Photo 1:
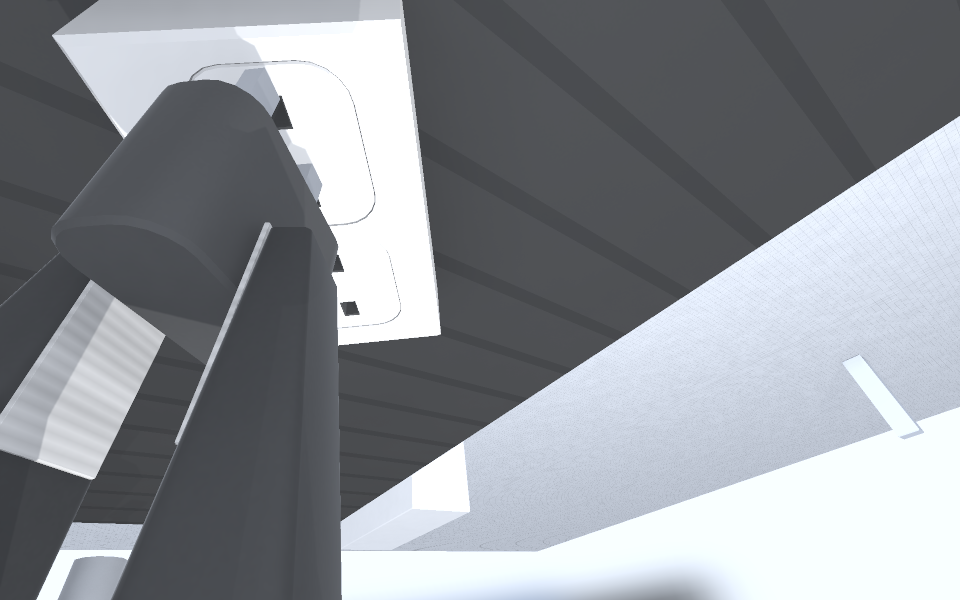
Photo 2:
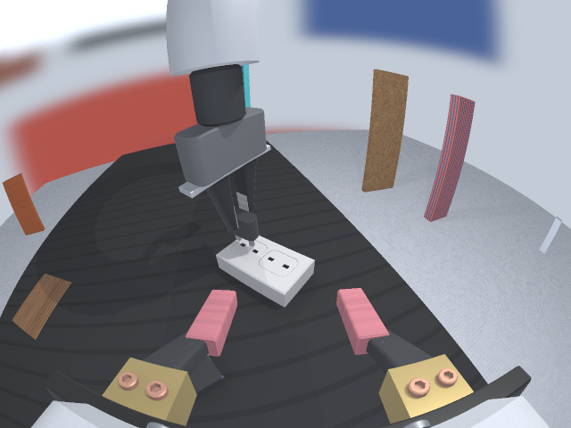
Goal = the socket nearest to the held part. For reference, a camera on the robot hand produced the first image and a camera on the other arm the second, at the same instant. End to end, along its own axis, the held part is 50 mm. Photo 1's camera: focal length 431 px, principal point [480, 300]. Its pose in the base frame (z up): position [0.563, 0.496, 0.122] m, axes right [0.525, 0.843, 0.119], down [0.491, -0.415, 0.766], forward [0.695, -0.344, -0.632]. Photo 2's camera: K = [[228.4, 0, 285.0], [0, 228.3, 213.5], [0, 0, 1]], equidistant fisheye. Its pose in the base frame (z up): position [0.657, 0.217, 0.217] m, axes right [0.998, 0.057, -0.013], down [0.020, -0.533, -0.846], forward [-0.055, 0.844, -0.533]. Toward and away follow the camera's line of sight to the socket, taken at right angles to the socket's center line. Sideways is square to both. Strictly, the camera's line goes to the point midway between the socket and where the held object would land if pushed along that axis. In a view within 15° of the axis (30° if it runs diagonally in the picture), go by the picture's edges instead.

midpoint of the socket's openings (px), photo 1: [292, 158]
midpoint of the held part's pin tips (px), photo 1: [289, 132]
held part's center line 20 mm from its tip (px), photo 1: [262, 193]
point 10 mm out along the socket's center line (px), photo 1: [285, 182]
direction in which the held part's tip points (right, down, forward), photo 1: [0.00, -0.81, 0.58]
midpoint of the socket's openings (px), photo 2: [249, 248]
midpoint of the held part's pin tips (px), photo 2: [245, 242]
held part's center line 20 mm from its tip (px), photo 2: [243, 231]
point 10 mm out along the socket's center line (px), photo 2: [248, 242]
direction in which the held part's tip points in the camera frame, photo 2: [0.03, 0.77, 0.64]
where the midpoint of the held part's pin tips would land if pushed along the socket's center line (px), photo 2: [245, 244]
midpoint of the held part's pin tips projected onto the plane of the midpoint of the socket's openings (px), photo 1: [291, 124]

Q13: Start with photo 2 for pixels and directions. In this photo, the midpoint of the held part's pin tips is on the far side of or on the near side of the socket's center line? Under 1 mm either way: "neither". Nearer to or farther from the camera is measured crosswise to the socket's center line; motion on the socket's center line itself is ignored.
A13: far side

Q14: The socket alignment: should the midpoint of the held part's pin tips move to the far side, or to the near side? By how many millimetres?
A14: 7.9 mm to the near side

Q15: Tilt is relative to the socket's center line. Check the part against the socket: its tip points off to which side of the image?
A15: Right

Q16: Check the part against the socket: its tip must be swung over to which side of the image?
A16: Left

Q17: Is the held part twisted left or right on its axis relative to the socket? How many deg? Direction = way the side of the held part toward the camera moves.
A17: 5.6 degrees right

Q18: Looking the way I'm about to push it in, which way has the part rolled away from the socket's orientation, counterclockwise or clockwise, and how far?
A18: Counterclockwise, 5.6°.

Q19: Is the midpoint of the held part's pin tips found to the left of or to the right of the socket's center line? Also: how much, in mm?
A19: 3.6 mm left

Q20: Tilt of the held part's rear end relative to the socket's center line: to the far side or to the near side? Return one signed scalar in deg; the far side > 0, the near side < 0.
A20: -7.5

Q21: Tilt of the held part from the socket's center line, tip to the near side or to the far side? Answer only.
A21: far side

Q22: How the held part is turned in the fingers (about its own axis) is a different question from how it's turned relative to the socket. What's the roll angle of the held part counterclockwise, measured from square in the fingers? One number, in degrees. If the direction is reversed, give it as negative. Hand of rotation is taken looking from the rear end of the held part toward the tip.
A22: 5.6
